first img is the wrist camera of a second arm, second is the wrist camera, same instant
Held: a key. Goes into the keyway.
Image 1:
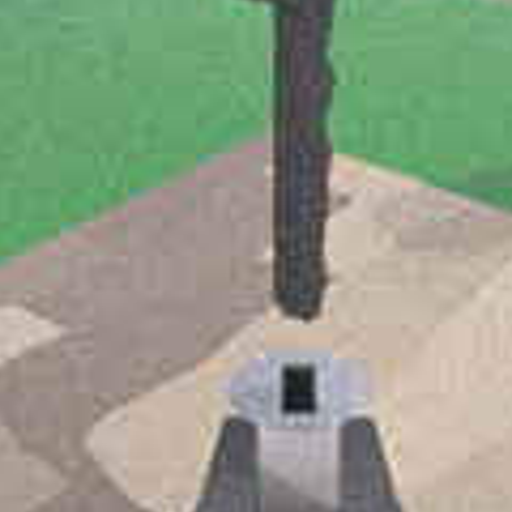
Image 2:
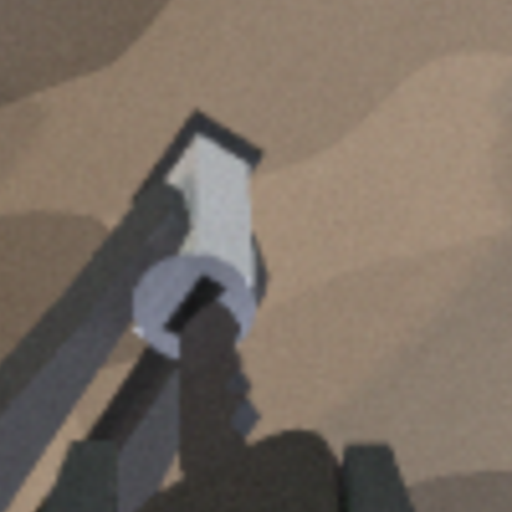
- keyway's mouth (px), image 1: (298, 389)
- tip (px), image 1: (303, 314)
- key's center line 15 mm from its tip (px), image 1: (305, 168)
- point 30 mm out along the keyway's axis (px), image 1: (298, 93)
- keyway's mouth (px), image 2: (194, 307)
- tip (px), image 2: (214, 314)
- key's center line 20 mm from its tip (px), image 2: (220, 410)
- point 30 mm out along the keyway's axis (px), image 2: (192, 457)
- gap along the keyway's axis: 6.2 mm
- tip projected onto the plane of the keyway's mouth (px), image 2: (214, 287)
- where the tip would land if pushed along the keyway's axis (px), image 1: (303, 370)
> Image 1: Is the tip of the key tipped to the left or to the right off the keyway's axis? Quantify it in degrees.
0 degrees
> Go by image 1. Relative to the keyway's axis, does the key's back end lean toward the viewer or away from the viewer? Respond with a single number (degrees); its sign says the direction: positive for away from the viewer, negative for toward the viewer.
+2
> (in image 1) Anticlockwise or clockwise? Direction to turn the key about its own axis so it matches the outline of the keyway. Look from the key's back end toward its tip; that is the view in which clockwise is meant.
anticlockwise
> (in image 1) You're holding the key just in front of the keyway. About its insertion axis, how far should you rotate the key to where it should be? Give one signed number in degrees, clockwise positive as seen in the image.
-26°
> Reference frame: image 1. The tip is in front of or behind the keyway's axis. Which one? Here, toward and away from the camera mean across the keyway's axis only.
behind
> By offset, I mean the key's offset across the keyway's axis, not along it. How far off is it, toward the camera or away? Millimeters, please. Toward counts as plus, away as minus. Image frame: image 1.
-3.3 mm
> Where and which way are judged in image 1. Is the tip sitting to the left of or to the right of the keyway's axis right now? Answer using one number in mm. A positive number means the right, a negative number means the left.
+0.5
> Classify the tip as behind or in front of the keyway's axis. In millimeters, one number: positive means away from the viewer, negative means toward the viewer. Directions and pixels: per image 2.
-2.5
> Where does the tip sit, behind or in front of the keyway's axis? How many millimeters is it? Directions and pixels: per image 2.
2.5 mm in front
